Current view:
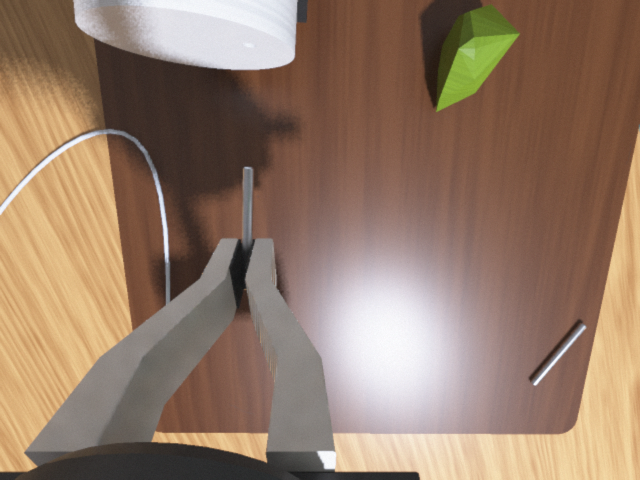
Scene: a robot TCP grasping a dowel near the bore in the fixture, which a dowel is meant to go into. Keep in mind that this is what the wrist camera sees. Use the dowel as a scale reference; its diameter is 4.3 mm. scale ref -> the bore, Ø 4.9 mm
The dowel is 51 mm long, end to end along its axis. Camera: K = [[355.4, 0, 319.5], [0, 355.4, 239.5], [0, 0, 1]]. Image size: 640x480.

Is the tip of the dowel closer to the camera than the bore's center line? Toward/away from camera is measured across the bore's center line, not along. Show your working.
Tip at (248, 167), bore at (249, 45)
Gap along the axis ≈ 42.6 mm
Pushed straight in, it lands at (251, 47)
Its miss has a component of 1.8 px farther from the camera
Scale that way ≈ 0.75 px/mm
Offset = 1.8 / 0.75 = 2.4 mm
Answer: No
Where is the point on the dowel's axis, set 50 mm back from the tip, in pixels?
(246, 286)
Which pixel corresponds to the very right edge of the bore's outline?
(256, 46)
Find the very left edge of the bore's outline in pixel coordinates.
(242, 44)
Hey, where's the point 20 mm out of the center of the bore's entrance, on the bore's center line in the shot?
(248, 104)
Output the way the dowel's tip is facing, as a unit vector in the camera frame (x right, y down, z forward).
[0.07, -0.97, -0.24]
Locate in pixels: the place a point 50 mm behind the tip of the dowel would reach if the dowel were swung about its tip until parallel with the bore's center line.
(246, 286)
